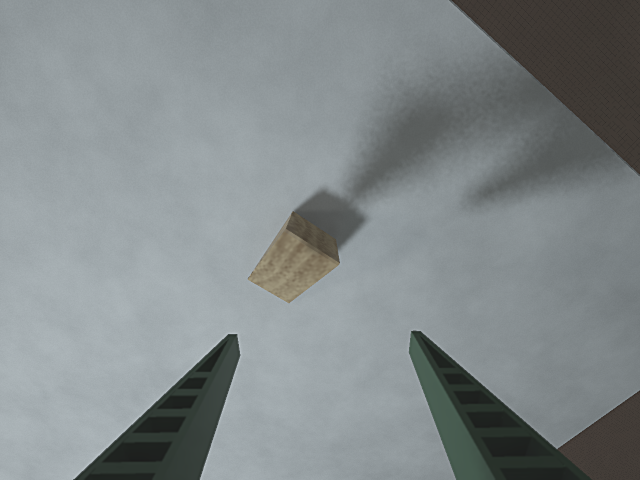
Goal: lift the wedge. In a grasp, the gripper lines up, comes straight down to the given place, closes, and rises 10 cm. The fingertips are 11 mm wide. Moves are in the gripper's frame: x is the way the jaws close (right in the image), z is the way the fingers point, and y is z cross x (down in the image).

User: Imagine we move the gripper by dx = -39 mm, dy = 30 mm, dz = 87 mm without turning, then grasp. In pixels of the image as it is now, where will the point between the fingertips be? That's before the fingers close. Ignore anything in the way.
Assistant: (272, 297)

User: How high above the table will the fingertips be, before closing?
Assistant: 19 mm

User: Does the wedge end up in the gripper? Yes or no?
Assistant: No
